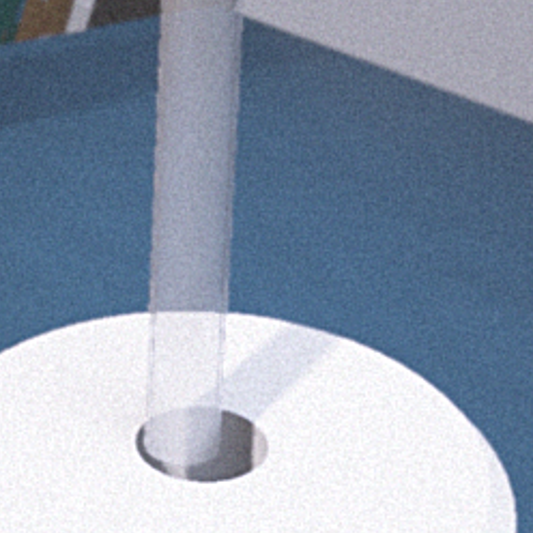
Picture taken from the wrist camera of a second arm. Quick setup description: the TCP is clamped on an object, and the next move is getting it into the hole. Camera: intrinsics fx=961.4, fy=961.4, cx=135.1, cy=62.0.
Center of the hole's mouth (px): x=201, y=442
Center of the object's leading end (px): x=181, y=444
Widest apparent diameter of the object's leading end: 75 px
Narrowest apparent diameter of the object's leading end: 40 px
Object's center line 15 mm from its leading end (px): x=193, y=189
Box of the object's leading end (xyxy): [144, 425, 219, 465]
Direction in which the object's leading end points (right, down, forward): [-0.04, 0.99, 0.14]
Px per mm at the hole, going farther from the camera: 9.8
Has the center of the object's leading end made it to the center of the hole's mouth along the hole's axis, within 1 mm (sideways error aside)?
Yes
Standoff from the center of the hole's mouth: 0.3 mm
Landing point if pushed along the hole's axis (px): x=181, y=449
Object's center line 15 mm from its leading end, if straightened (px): x=184, y=193
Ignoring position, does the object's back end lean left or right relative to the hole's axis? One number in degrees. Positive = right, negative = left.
2
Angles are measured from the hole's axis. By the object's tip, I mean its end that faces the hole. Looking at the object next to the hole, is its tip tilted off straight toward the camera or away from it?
Its tip is tilted off toward the camera.
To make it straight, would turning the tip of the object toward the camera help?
No
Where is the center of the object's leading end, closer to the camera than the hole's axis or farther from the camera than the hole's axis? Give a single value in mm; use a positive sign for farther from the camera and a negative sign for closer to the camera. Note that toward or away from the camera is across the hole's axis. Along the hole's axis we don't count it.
-0.7
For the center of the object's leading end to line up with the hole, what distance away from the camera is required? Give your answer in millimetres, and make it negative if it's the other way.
0.7
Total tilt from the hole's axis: 3 degrees
